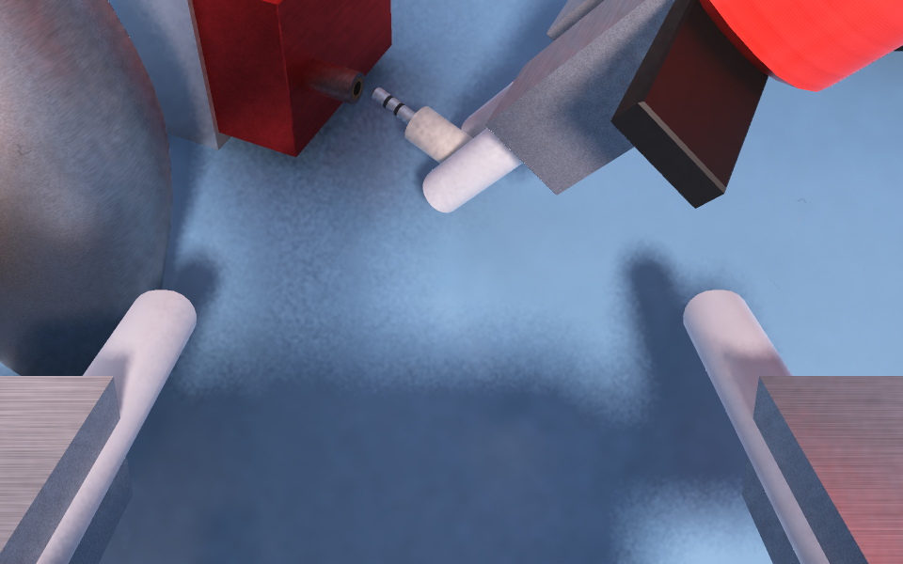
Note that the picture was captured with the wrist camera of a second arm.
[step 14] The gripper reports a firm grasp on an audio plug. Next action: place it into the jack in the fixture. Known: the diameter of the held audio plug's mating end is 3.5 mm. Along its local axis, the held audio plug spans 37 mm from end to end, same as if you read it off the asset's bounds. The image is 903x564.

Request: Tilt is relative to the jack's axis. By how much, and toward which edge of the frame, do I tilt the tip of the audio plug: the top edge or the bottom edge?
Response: 18° toward the bottom edge
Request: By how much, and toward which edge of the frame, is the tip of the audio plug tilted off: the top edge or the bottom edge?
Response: 18° toward the top edge
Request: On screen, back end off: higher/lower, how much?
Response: Lower, 18°
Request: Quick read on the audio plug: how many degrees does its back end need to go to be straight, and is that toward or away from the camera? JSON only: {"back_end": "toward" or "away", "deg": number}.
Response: {"back_end": "away", "deg": 3}
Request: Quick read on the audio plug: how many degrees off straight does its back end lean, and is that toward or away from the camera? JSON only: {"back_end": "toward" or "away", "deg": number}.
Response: {"back_end": "toward", "deg": 3}
